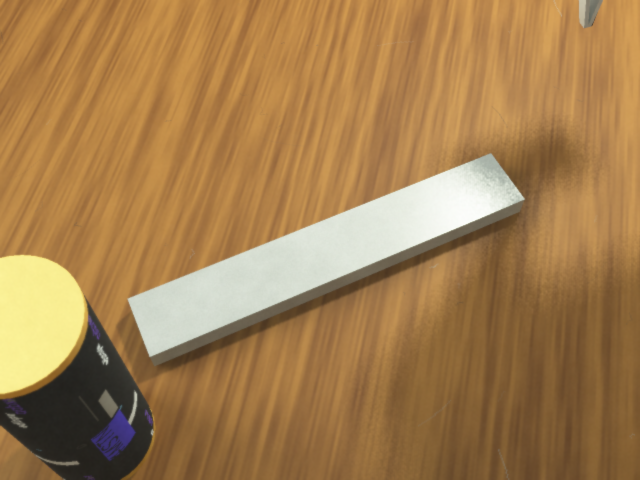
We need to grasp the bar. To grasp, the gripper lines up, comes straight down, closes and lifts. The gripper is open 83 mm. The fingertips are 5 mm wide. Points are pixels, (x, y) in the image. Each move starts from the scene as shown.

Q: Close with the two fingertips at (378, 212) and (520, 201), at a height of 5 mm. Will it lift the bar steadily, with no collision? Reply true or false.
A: false

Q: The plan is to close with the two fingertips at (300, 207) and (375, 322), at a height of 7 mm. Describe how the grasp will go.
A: It's held firmly, and lifts cleanly.

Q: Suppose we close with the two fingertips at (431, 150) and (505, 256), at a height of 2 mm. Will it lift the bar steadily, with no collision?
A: Yes

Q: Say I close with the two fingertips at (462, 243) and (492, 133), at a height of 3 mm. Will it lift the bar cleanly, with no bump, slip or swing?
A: No.

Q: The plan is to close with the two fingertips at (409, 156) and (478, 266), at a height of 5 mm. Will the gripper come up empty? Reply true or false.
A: false

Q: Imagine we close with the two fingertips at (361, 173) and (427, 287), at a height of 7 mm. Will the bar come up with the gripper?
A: Yes

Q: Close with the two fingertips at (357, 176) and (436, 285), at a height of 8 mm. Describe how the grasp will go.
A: It's held firmly, and lifts cleanly.

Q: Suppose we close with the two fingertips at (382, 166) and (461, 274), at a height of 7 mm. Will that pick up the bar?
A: Yes
